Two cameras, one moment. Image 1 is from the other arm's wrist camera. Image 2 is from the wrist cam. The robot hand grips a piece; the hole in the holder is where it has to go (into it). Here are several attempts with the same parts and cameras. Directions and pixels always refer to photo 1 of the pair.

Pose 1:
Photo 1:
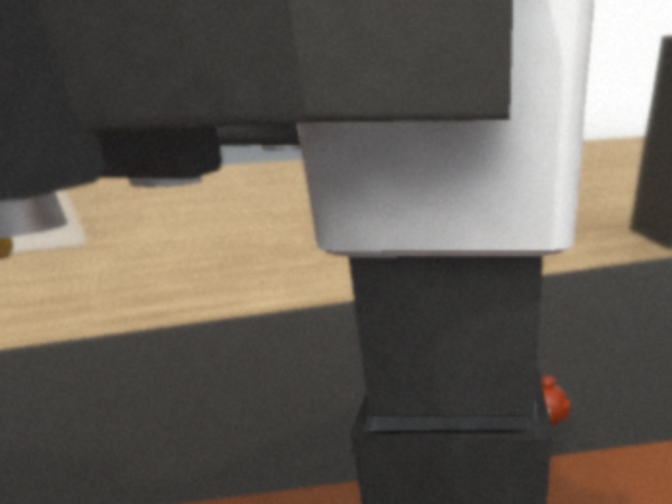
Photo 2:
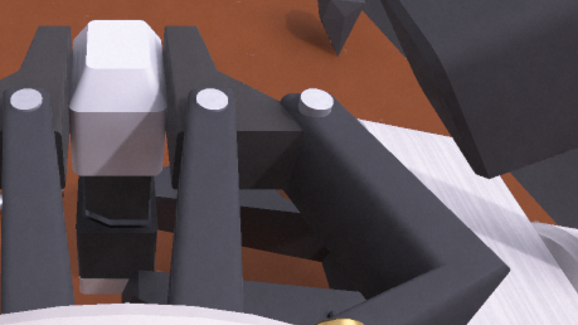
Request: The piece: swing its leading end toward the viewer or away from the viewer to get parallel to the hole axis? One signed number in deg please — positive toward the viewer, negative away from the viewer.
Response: 0
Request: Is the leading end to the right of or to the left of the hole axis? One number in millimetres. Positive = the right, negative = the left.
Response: 0.0
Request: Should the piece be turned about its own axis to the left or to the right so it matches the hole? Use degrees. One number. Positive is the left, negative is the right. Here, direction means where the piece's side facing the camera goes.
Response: 0

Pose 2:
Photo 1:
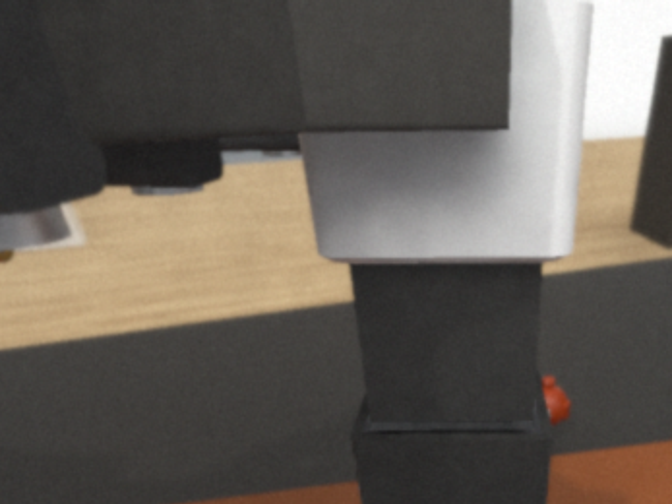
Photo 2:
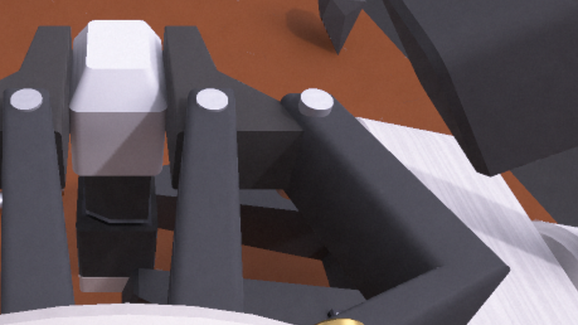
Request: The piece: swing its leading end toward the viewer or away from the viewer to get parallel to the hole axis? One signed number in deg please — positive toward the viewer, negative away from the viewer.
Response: 0
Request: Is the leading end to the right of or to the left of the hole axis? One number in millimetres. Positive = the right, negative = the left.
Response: 0.0
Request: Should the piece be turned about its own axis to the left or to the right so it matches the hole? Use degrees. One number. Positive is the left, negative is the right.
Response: 0

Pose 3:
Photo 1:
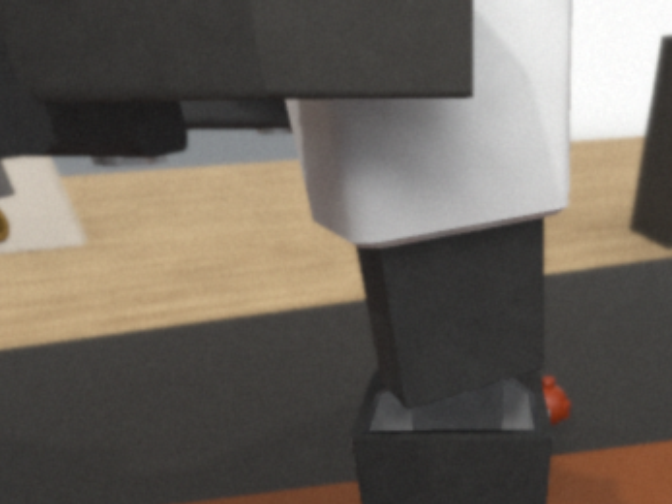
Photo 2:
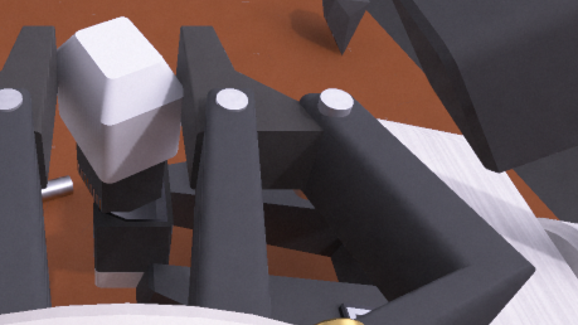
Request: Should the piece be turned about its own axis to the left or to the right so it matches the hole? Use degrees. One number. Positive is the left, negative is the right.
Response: 28

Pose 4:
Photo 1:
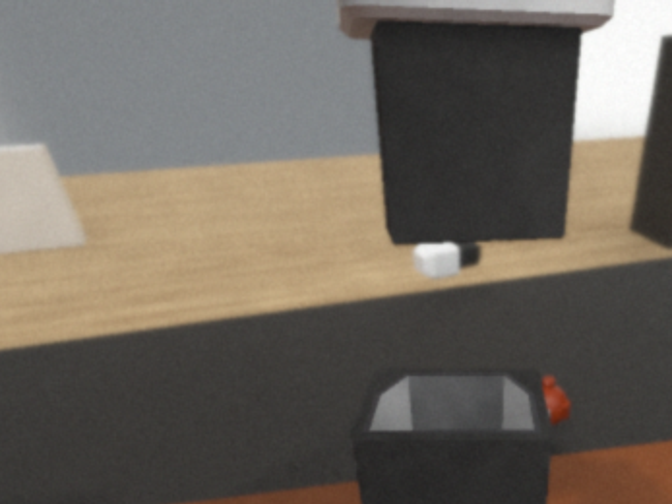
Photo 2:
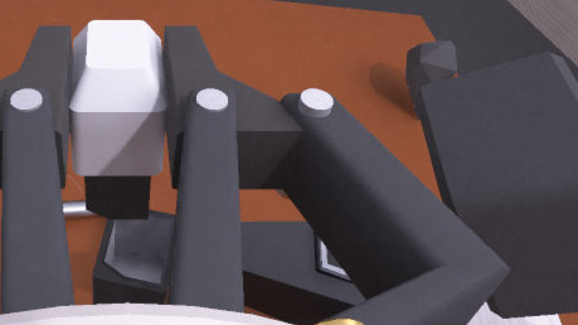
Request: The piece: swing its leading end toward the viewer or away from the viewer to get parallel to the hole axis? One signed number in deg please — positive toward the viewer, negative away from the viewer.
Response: -1
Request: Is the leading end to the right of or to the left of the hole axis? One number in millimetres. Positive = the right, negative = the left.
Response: 1.9
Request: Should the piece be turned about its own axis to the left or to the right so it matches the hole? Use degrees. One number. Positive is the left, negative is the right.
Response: 13

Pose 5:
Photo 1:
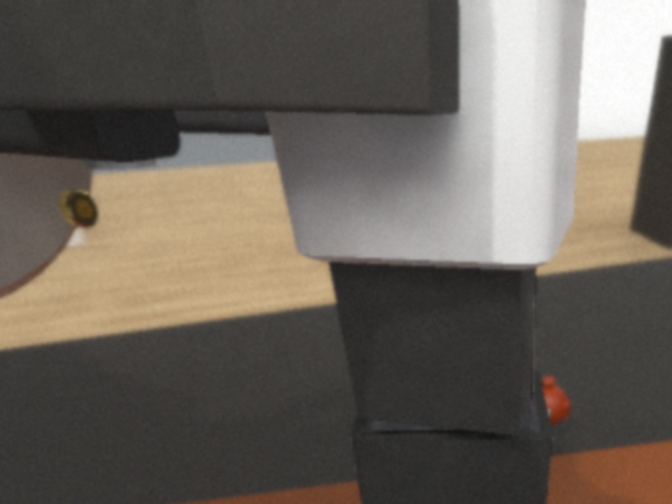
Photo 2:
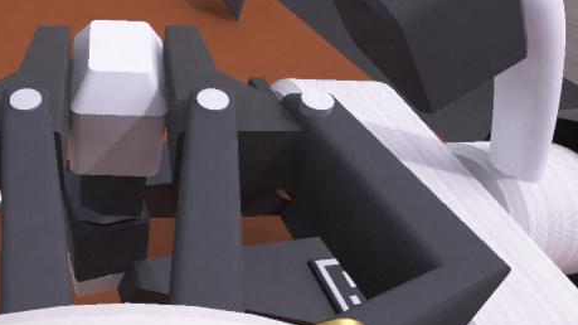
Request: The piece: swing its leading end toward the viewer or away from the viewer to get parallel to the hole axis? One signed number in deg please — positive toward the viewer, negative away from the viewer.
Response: 2
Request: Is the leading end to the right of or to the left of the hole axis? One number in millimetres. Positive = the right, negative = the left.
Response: 0.0
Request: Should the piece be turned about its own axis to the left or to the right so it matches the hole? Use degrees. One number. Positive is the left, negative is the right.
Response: -15
